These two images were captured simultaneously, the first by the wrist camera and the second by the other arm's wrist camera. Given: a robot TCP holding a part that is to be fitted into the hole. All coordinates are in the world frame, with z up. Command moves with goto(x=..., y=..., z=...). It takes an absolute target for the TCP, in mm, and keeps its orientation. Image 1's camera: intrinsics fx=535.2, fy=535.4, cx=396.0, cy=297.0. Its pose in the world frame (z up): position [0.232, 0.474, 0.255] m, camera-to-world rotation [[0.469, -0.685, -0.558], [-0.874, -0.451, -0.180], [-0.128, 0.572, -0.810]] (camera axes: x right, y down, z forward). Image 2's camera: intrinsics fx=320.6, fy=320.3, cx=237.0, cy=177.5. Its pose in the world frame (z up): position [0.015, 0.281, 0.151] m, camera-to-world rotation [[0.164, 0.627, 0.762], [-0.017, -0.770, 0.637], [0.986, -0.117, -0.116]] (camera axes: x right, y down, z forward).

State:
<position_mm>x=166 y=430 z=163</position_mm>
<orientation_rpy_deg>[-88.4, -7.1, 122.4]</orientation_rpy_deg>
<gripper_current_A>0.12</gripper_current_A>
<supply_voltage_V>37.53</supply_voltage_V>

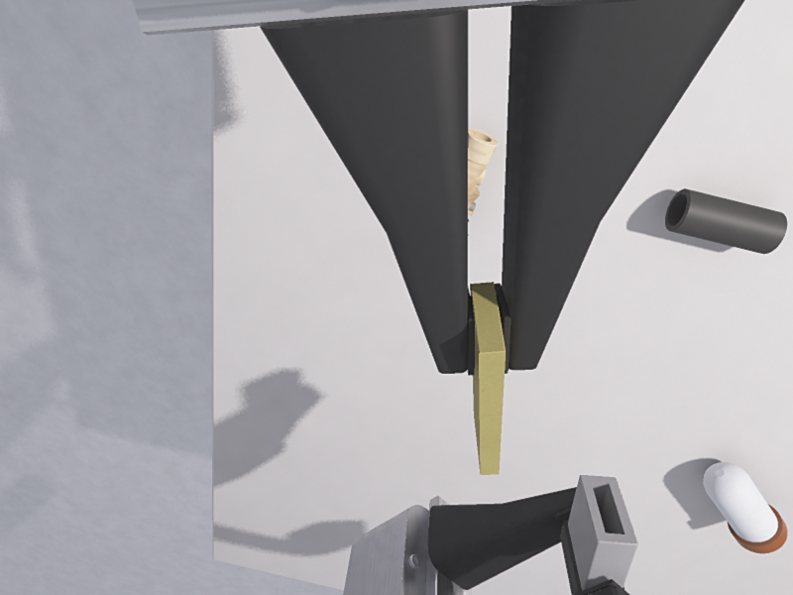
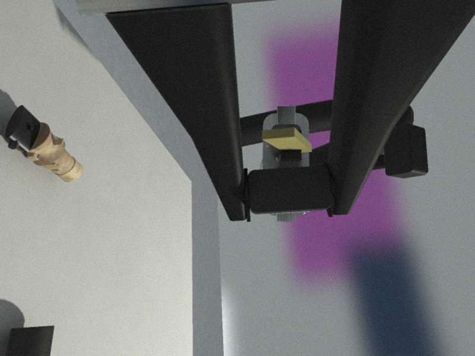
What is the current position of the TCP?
x=166 y=430 z=163
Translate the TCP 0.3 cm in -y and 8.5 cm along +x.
goto(x=251, y=427, z=163)
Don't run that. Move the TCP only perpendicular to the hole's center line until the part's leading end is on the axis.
goto(x=184, y=396, z=158)
